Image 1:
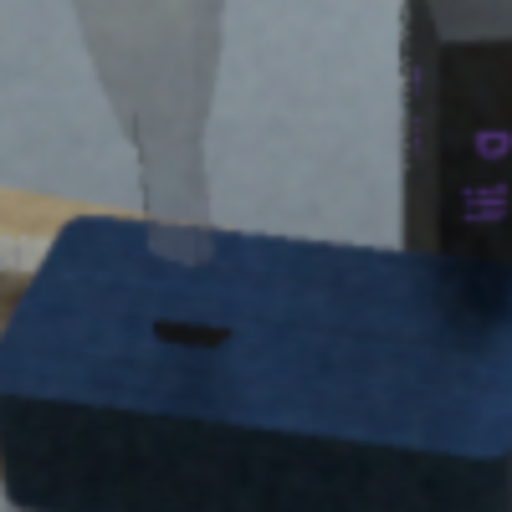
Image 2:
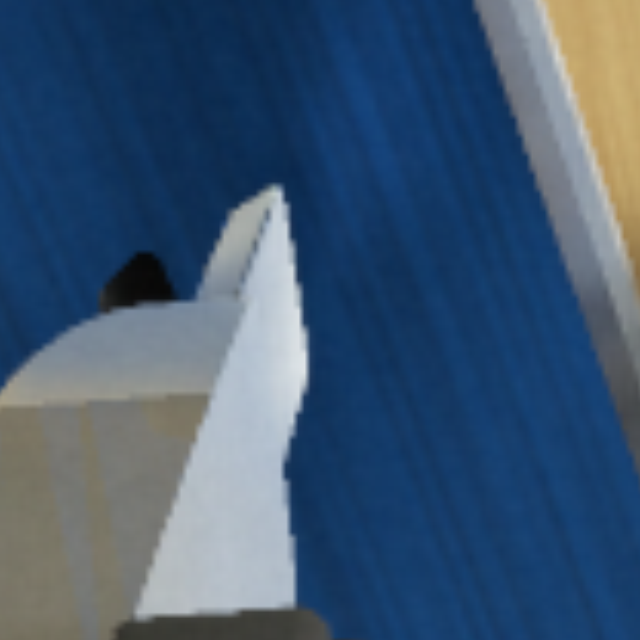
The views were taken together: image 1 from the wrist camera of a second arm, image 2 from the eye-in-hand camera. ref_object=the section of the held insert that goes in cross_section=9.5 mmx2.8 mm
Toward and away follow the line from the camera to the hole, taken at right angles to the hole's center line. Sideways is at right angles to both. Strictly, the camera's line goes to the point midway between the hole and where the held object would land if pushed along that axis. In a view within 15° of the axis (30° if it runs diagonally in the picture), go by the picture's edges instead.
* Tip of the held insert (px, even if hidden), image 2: (268, 280)
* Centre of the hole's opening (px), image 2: (160, 355)
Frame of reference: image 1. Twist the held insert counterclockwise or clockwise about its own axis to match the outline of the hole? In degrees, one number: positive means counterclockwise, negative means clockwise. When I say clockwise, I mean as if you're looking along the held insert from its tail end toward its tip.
13
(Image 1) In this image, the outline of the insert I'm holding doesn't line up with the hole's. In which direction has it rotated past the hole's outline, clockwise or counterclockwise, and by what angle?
Clockwise, 13°.
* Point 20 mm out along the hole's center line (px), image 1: (175, 211)
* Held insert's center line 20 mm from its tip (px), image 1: (163, 129)
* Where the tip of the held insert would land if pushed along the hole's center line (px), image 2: (279, 247)
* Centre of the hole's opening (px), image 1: (190, 334)
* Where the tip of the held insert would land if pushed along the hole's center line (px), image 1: (183, 291)
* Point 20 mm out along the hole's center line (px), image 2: (103, 486)
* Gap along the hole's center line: 0.62 cm
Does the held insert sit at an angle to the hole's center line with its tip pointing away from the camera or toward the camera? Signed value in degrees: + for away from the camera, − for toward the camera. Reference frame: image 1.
0
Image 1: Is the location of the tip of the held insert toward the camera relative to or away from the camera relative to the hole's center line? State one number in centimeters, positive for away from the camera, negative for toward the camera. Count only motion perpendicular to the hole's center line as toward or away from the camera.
0.87
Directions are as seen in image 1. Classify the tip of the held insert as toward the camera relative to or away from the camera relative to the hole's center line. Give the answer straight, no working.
Away
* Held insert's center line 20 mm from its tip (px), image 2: (223, 409)
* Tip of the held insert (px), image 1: (178, 255)
